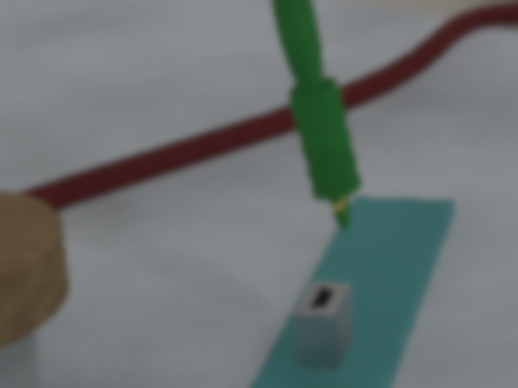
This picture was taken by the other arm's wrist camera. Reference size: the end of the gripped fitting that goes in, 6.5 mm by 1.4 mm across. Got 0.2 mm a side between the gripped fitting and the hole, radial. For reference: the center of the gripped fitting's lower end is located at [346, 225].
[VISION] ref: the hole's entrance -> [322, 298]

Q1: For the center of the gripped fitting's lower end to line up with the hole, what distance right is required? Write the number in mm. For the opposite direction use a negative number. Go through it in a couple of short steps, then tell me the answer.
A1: Tip at [346, 225], hole at [322, 298]
Gap along the axis ≈ 10.1 mm
Pushed straight in, it lands at [350, 286]
Its miss has a component of 28.3 px right
Scale that way ≈ 6.64 px/mm
Offset = 28.3 / 6.64 = 4.3 mm
=> -4.3

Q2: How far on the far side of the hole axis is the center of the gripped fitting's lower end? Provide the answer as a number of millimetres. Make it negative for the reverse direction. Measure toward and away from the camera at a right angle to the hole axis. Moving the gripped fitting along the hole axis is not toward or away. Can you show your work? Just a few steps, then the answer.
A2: Tip at [346, 225], hole at [322, 298]
Gap along the axis ≈ 10.1 mm
Pushed straight in, it lands at [350, 286]
Its miss has a component of 10.1 px away from the camera
Scale that way ≈ 2.81 px/mm
Offset = 10.1 / 2.81 = 3.6 mm
=> 3.6

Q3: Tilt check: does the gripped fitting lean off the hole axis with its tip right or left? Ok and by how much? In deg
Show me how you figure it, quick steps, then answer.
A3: Tip at [346, 225]
30 mm back along its center line: [300, 38]
If it were straight, that would be at [335, 32]
The difference has a component of 35.0 px left
At about 6.98 px/mm, that's 35.0 / 6.98 = 5.0 mm
Its tail end leans asin(5.0 / 30) = 10° that way, so its tip points right
=> 10° right

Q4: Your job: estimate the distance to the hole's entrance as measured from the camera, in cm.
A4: 21.2 cm

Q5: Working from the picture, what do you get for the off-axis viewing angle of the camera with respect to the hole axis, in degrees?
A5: 65

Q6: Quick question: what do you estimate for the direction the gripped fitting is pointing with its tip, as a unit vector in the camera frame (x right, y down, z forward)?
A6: [0.25, 0.92, 0.29]

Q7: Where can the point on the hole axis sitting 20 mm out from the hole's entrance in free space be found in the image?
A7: [314, 173]

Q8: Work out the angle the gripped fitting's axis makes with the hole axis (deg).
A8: 10
